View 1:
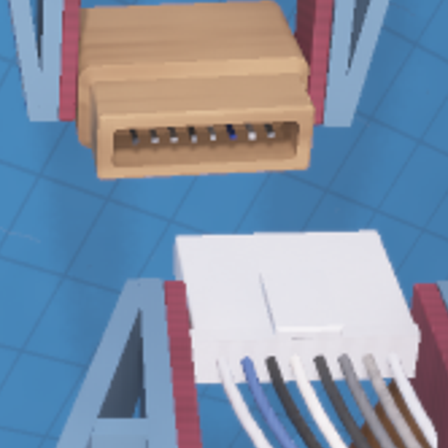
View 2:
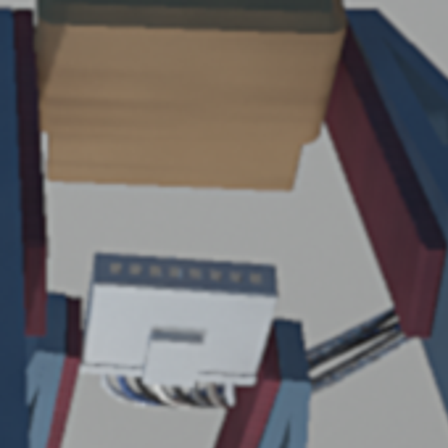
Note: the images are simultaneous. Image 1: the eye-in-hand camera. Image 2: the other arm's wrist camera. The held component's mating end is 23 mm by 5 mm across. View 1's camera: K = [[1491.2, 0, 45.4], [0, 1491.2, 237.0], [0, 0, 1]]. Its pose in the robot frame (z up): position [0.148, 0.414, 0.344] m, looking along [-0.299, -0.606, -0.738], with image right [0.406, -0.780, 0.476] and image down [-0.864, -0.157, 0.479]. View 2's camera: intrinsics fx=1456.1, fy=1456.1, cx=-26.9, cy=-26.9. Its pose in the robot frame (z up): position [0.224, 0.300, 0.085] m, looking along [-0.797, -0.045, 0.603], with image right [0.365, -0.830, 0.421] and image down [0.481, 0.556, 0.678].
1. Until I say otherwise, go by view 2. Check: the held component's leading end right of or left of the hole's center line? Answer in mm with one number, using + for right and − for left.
3.9
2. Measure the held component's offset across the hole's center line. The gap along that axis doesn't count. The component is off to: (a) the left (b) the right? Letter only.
b
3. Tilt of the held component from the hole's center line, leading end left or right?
Right
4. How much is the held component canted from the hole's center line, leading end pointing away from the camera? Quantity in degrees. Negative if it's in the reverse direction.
1.9
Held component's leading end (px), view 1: (274, 250)
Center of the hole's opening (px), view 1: (205, 144)
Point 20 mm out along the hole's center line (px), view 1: (234, 233)
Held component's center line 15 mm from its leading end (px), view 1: (298, 329)
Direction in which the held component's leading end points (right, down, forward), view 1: [-0.04, -0.55, 0.84]
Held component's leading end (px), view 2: (185, 273)
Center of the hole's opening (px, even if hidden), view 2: (168, 155)
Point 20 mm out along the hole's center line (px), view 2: (156, 256)
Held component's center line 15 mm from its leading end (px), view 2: (171, 339)
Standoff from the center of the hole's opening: 23.6 mm
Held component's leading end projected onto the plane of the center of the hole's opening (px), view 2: (202, 156)
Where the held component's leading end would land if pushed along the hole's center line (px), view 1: (236, 143)
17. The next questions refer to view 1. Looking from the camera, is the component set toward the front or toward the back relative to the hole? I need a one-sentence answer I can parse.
It is set toward the back.
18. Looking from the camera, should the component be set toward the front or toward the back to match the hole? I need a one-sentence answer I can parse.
It should be set toward the front.
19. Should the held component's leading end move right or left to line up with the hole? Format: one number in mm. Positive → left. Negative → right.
3.7
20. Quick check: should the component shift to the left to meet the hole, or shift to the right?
It should shift to the left.
